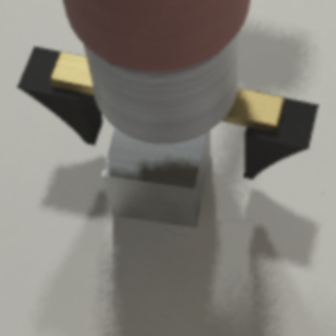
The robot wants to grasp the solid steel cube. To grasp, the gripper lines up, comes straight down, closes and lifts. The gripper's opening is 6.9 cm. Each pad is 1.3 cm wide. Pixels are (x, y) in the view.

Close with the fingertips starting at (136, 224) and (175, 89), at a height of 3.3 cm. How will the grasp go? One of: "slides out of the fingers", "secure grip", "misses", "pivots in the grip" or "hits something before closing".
secure grip
